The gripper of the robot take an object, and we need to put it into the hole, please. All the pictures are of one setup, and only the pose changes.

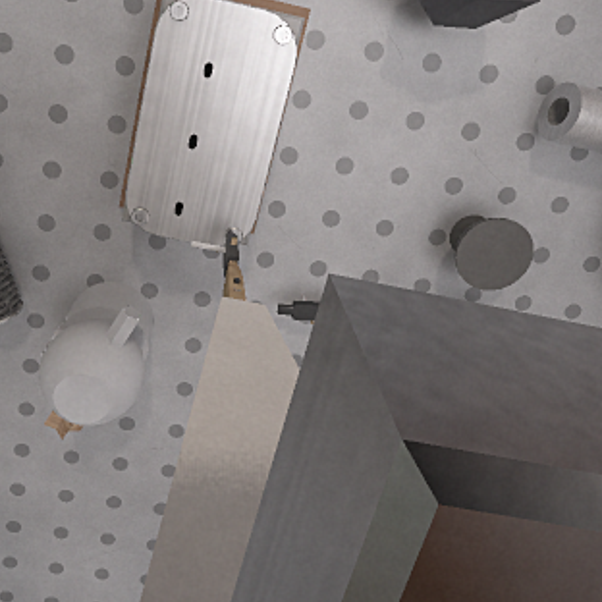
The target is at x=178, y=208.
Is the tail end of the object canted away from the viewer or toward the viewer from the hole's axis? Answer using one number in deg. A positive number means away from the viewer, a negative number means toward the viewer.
-1

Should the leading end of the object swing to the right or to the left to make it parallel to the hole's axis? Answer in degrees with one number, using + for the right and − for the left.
0

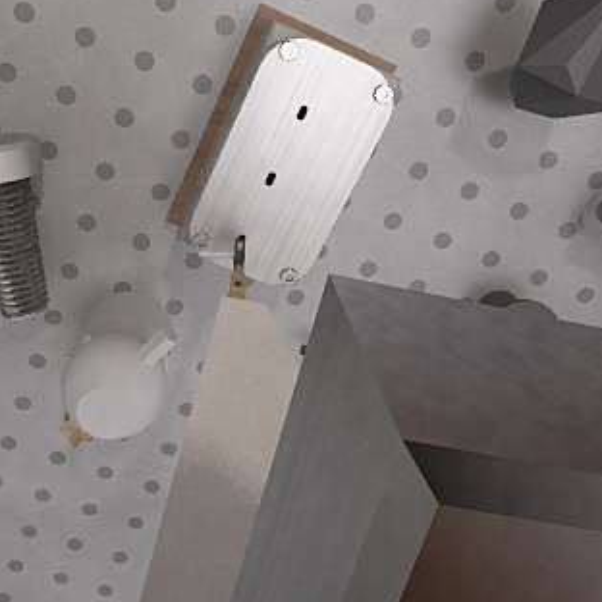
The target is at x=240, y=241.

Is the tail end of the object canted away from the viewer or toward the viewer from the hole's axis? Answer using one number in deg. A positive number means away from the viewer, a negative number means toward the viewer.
-3

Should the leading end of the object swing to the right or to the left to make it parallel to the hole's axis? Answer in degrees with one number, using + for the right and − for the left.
-3

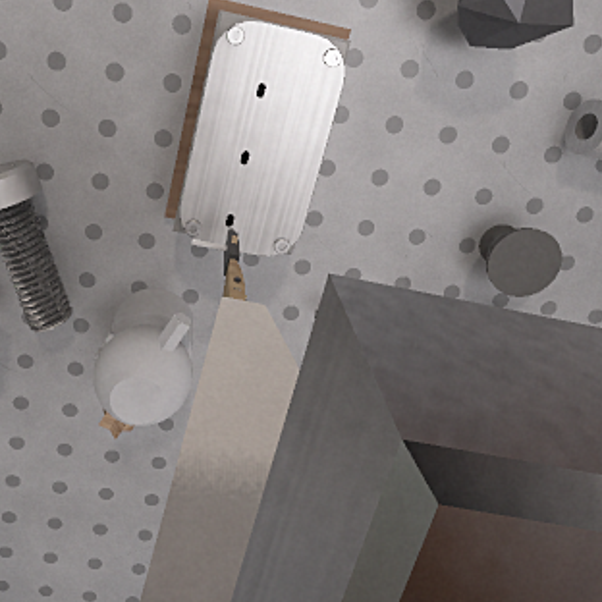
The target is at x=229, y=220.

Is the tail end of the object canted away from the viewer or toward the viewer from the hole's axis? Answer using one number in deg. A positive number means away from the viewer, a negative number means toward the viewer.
0

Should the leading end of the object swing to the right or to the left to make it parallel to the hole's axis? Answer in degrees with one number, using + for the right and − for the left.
0

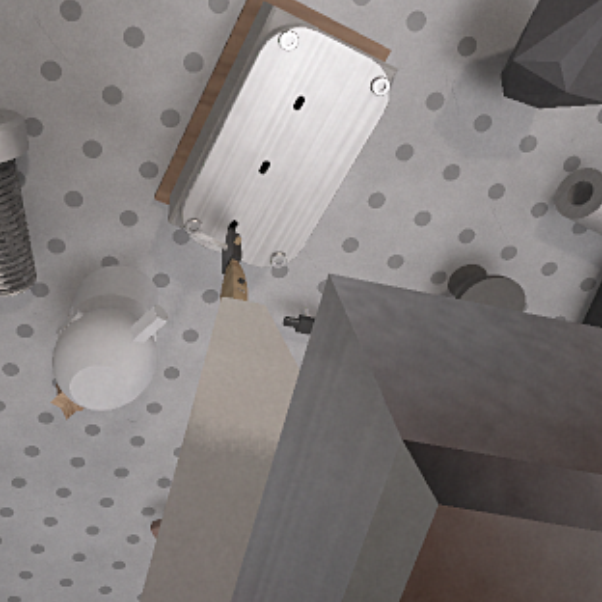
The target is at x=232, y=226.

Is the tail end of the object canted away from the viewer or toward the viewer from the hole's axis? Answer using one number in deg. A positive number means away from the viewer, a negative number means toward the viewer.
-7

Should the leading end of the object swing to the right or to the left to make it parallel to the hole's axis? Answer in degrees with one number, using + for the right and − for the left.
-2

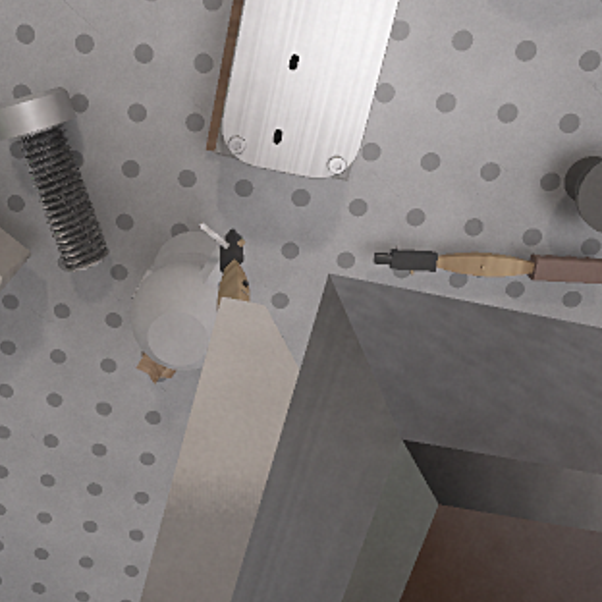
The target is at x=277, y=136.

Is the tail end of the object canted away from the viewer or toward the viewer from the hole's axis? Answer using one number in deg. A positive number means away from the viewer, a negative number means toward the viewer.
1

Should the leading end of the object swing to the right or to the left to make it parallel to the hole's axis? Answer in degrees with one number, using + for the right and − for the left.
5

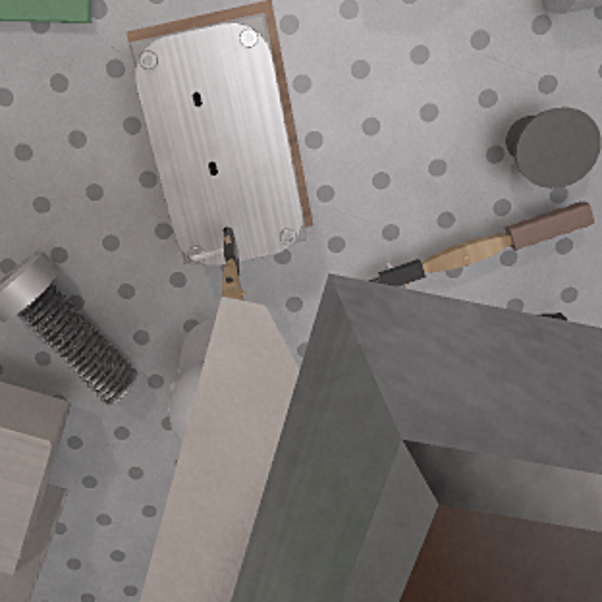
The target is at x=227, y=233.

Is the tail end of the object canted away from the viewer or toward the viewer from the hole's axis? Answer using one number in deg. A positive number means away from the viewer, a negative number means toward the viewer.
1

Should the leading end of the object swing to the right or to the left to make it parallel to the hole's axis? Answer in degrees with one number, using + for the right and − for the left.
2

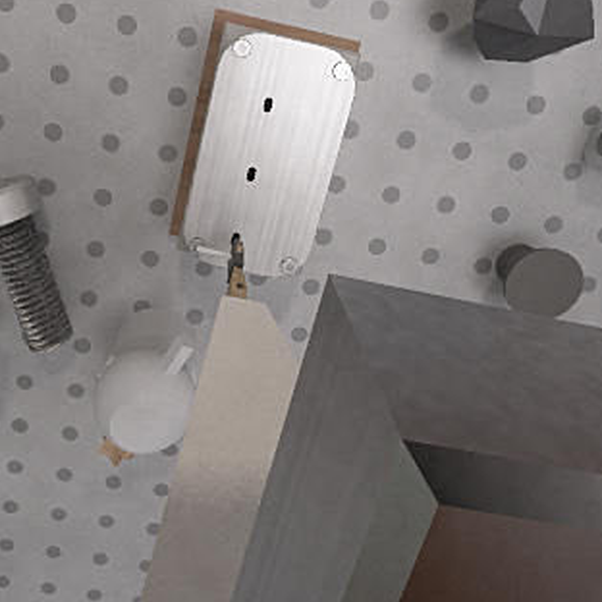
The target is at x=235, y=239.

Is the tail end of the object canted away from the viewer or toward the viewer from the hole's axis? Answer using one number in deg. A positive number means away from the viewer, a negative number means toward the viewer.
-2

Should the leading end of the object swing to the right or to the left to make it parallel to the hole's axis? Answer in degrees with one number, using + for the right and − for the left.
-1

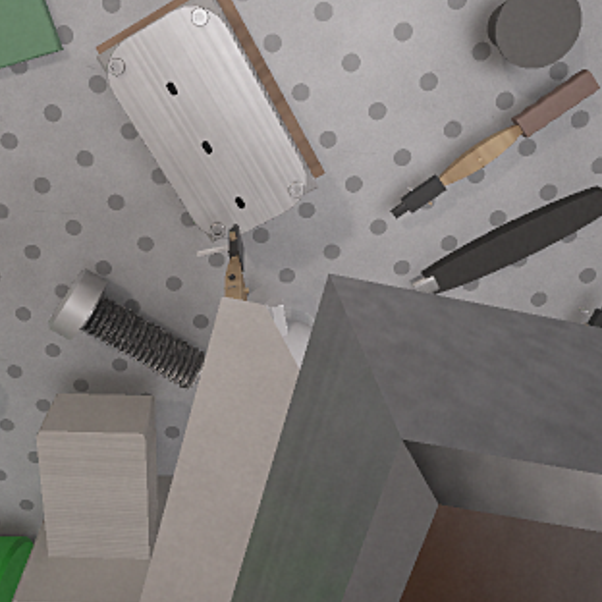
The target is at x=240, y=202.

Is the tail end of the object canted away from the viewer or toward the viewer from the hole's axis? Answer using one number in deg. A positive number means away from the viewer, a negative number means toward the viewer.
0

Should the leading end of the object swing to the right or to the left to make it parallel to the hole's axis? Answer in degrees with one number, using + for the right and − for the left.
0
